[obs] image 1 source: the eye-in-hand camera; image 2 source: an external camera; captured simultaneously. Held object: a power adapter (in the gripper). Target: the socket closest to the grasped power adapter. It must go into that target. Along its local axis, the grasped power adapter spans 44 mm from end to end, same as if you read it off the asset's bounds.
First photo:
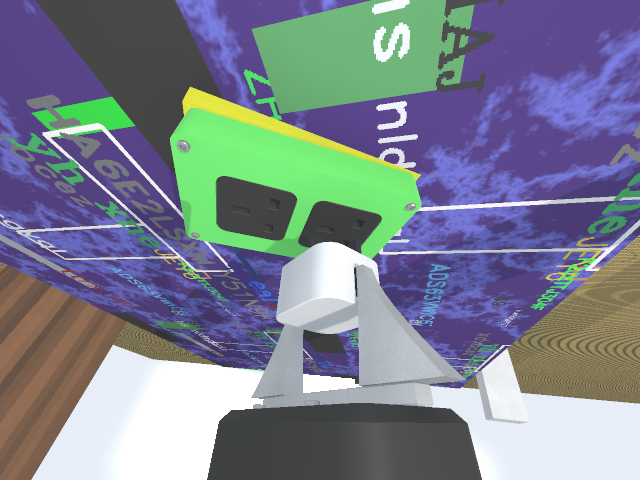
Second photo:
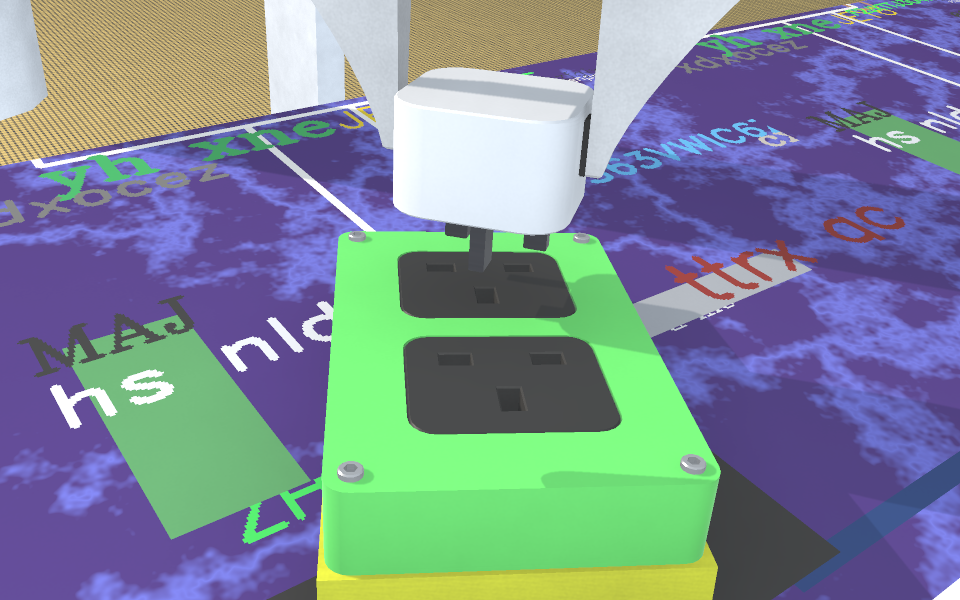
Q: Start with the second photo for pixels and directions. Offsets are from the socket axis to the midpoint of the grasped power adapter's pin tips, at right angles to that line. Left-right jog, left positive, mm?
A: 0.6 mm

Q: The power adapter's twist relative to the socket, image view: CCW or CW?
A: CW

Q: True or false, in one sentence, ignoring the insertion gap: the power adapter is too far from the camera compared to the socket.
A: False, it is not too far from the camera.

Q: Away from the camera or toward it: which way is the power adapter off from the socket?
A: toward
